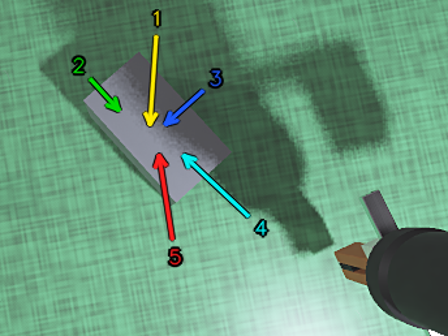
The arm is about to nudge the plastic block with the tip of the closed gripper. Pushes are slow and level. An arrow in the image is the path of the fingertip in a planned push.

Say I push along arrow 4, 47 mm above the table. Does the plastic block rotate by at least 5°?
No.
